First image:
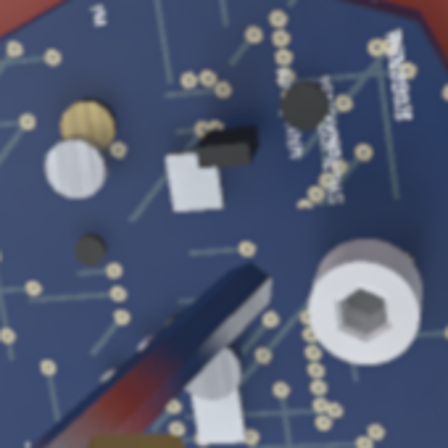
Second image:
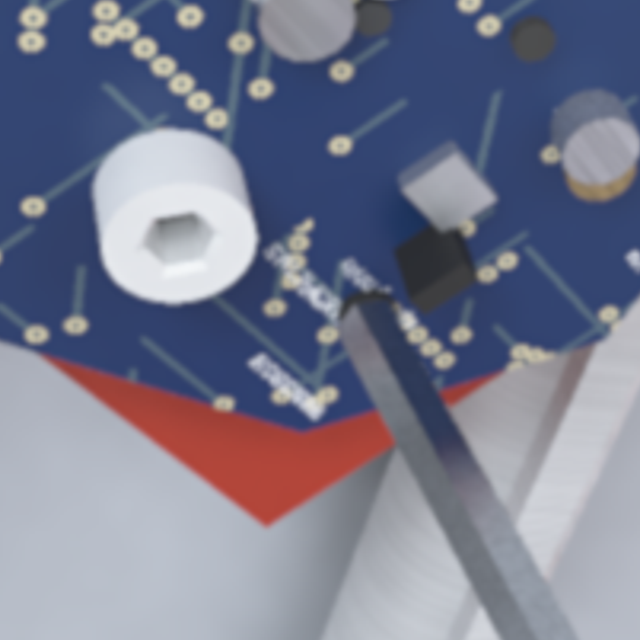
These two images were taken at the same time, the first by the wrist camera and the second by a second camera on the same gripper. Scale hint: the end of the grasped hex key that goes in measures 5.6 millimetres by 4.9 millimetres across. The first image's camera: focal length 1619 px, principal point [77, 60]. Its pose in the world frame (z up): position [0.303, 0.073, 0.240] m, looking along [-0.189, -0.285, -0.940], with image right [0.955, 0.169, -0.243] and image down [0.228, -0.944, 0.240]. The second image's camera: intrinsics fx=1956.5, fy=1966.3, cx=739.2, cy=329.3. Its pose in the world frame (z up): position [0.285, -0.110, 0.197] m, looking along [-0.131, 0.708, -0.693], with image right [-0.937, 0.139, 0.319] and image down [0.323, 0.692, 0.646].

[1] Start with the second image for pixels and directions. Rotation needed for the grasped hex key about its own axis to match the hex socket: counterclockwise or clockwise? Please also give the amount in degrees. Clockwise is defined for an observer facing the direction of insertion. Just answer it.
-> counterclockwise, 12 deg

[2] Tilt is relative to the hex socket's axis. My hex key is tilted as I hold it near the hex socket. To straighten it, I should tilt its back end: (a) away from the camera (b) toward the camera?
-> b

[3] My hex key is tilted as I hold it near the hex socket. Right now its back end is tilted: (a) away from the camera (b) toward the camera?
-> a

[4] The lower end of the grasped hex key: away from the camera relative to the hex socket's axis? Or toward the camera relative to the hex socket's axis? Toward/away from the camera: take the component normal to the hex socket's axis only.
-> away

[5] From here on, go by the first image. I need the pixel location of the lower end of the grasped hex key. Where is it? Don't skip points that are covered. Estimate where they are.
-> [249, 285]

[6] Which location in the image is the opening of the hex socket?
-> [363, 313]

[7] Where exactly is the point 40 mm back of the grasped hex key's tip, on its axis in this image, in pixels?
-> [126, 403]

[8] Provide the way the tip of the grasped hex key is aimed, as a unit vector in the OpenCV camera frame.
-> [0.37, -0.13, 0.92]

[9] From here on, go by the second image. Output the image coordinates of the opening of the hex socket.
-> [180, 244]

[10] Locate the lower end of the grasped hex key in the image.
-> [366, 321]

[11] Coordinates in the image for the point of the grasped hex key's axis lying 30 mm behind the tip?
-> [506, 579]

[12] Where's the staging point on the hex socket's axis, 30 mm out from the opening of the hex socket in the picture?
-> [228, 492]

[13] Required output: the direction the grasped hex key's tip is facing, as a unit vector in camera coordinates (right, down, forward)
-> [-0.47, -0.64, 0.61]

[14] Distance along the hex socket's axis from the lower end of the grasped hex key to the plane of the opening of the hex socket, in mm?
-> 11.5 mm

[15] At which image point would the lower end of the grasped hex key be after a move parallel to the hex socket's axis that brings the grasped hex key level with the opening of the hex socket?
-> [341, 236]

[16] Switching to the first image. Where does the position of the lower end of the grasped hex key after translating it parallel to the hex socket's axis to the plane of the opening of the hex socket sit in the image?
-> [263, 248]
